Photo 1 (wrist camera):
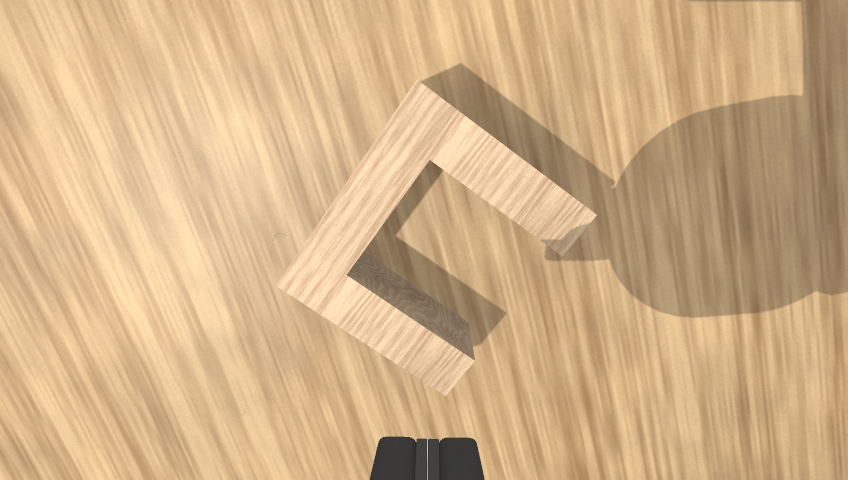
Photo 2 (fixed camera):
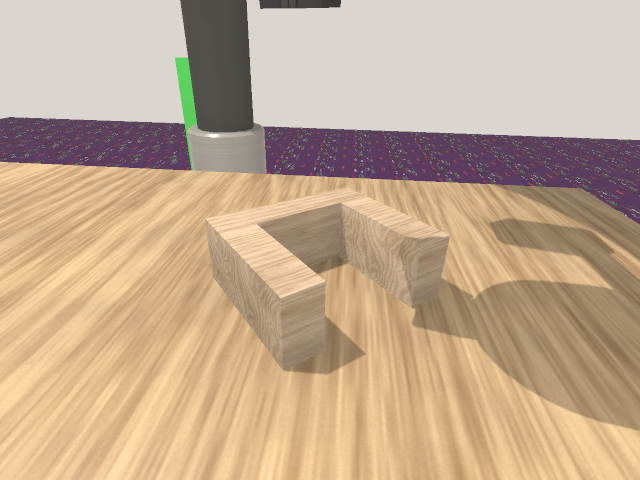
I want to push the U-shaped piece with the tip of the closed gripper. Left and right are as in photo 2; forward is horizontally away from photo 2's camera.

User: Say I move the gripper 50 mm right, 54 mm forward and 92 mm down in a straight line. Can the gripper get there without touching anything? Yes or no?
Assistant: No
